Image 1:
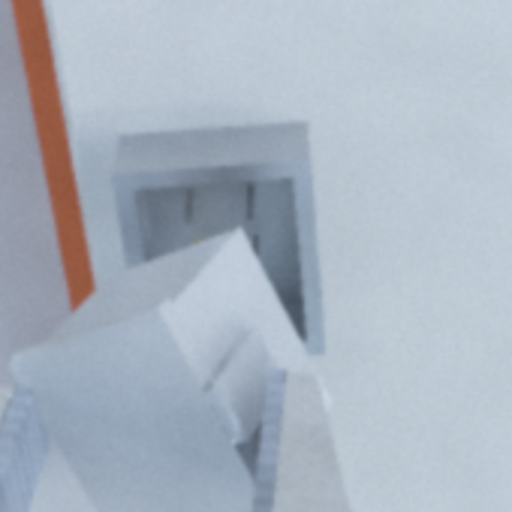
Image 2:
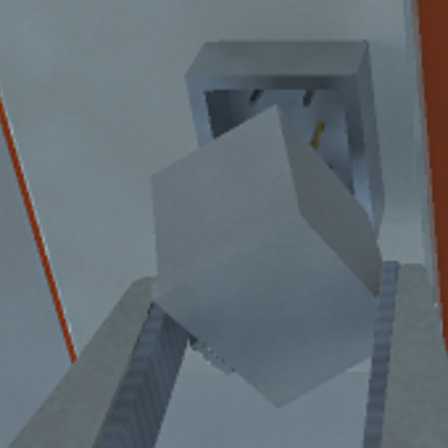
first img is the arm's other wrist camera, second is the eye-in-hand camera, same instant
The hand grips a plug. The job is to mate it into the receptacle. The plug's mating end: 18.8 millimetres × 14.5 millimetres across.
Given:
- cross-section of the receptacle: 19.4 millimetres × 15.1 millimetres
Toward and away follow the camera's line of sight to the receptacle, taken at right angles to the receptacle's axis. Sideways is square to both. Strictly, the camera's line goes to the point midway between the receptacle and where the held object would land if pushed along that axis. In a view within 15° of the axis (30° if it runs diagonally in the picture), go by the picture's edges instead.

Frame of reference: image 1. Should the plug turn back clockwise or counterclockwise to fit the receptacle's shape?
clockwise

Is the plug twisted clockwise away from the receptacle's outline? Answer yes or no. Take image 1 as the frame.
No

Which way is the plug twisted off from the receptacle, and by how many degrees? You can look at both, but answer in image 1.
Counterclockwise, 24.4°

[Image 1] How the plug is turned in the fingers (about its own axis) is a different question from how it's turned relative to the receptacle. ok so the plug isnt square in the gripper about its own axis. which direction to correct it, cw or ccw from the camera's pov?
cw

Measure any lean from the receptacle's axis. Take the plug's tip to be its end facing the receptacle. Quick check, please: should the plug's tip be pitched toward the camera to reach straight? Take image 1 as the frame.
Yes

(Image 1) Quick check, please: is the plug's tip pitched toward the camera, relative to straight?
No

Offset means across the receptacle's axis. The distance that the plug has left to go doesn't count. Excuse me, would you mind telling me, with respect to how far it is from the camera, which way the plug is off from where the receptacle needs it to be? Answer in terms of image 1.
Too far from the camera

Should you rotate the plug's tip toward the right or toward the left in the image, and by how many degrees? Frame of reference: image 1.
Toward the left, 19.7°
